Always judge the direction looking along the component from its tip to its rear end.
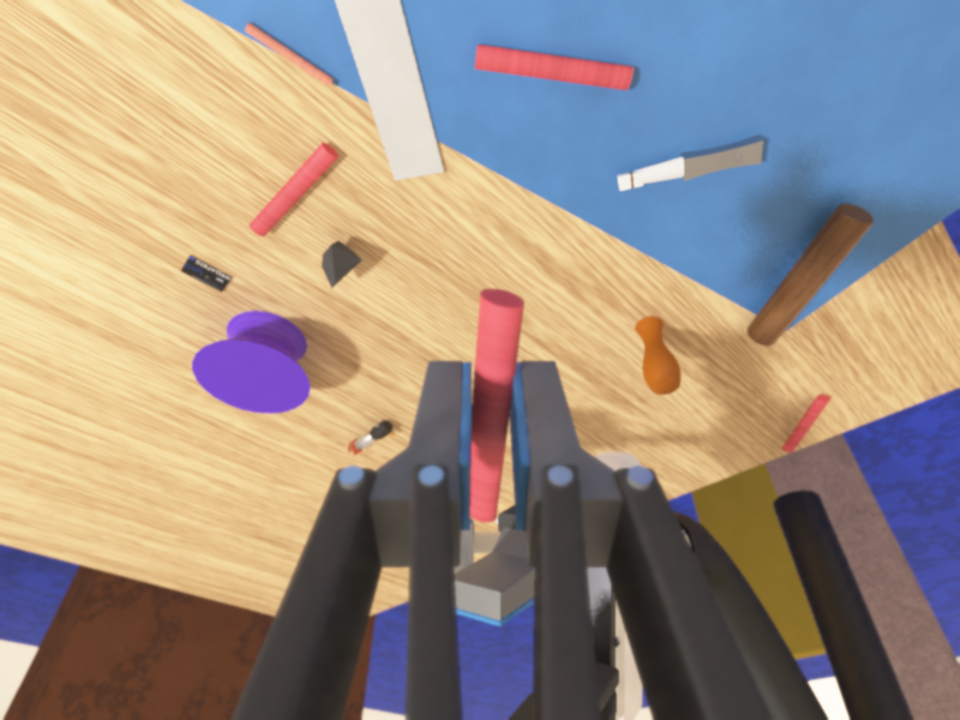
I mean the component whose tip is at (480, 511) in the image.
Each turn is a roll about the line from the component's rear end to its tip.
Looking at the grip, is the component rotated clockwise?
no
